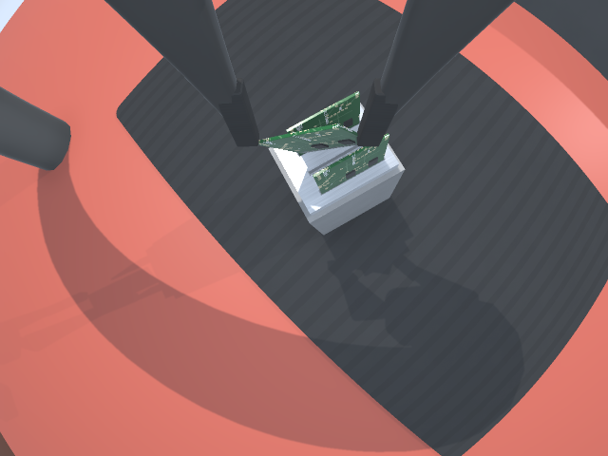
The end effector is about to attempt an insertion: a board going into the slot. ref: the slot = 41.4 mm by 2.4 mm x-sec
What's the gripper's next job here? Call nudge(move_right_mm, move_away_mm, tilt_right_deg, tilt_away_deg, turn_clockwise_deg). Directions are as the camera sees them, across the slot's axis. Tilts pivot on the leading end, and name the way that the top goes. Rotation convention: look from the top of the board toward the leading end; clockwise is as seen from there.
nudge(2.1, 0.9, 23, 9, -28)
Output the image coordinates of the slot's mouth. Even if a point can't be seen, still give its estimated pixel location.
(340, 155)
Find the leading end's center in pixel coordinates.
(335, 146)
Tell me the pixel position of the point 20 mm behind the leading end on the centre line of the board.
(316, 141)
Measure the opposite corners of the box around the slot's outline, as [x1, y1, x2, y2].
[308, 137, 372, 174]
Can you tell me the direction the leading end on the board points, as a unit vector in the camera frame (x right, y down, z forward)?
[0.51, -0.08, 0.86]
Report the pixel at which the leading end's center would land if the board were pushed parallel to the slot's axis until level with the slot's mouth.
(337, 157)
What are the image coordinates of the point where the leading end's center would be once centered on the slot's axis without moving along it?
(339, 144)
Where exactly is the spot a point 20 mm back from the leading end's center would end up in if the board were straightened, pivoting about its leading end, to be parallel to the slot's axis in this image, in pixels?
(332, 131)
